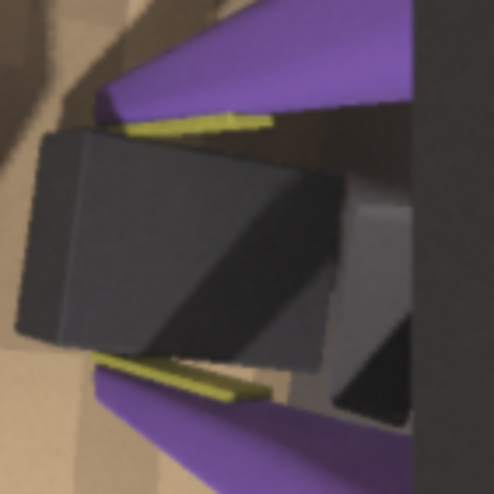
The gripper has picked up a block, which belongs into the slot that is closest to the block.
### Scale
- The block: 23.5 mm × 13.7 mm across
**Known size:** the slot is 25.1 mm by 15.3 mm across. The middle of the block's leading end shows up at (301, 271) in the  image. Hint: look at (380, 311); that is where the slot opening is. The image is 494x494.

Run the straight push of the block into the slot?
No. Move the block 3.5 mm down in the image and 6.8 mm toward the camera. Then guide it straight in.
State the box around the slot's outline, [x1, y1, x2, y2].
[328, 203, 438, 431]
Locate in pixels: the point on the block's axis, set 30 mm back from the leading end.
(75, 238)
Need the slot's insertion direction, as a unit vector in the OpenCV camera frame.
[0.91, 0.15, 0.39]
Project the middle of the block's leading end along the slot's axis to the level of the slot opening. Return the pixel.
(350, 278)
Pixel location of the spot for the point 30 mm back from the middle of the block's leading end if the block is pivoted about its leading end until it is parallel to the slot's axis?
(75, 238)
